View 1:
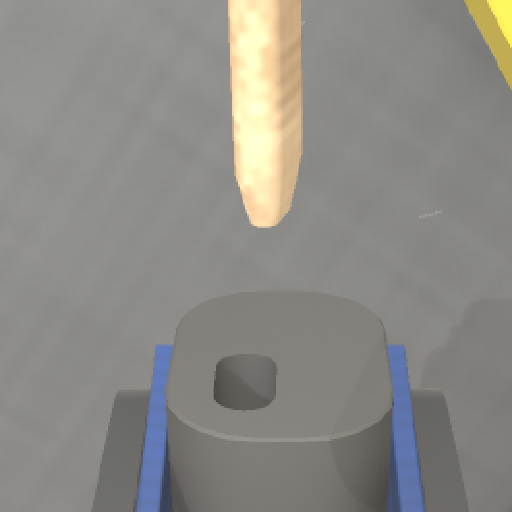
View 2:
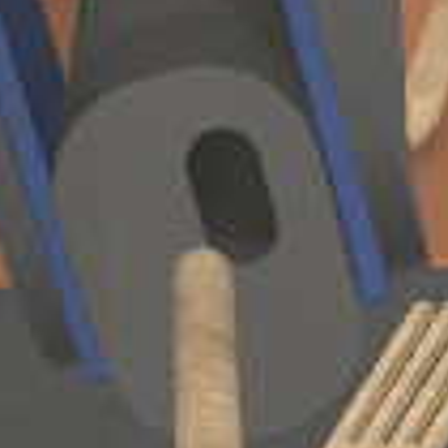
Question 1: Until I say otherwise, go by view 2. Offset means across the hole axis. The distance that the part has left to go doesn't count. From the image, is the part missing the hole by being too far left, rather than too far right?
Yes
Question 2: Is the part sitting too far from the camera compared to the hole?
Yes
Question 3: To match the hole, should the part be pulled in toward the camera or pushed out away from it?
Pulled in
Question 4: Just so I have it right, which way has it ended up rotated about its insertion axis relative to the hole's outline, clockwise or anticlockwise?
Clockwise
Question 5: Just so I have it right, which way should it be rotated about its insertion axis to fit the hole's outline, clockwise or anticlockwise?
Anticlockwise
